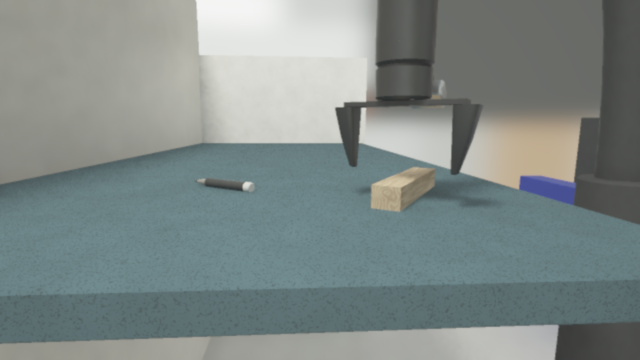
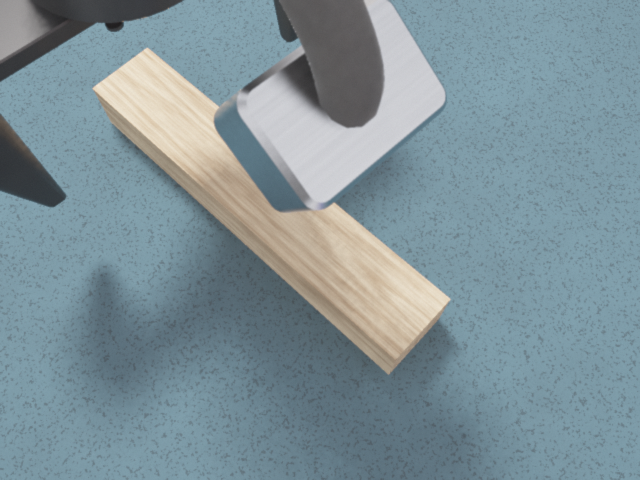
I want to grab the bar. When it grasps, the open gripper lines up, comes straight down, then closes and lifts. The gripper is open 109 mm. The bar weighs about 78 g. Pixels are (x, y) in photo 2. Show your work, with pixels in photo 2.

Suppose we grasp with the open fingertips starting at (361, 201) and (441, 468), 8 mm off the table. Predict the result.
Way in: clear.
The fingers overlap it by 17 mm from their tips.
They meet a corner or a slope.
That's too steep for friction to hold.
Answer: It slips out as the fingers close.
